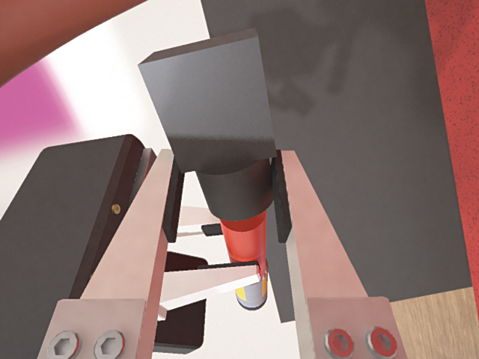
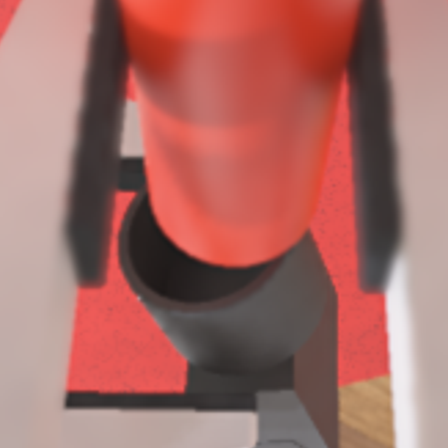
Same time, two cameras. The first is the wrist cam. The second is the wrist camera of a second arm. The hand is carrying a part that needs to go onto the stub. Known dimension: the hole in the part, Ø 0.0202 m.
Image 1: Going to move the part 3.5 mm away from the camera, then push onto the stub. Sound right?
Not yet. Swing the part's rear end 7 degrees right and 17 degrees toward the camera, pivoting on its leading end. Then make that move, and push it straight on.
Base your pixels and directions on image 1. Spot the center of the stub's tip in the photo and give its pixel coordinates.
(242, 210)
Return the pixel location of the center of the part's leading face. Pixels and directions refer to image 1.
(241, 197)
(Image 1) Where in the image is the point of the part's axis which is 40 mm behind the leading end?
(209, 79)
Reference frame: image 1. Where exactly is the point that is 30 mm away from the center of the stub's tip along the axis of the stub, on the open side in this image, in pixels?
(235, 157)
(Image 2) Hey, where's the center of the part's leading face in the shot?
(205, 226)
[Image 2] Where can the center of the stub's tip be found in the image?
(235, 184)
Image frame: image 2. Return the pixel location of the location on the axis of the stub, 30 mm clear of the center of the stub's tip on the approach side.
(233, 275)
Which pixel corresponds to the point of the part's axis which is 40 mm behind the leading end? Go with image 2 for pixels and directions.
(281, 357)
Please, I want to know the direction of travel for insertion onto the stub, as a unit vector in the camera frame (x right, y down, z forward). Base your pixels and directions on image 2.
[0.04, -0.52, -0.85]
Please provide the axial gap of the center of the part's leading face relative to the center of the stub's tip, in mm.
13.8 mm
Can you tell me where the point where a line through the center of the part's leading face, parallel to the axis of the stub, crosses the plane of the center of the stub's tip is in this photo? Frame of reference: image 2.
(204, 179)
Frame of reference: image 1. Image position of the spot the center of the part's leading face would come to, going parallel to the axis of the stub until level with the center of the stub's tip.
(243, 218)
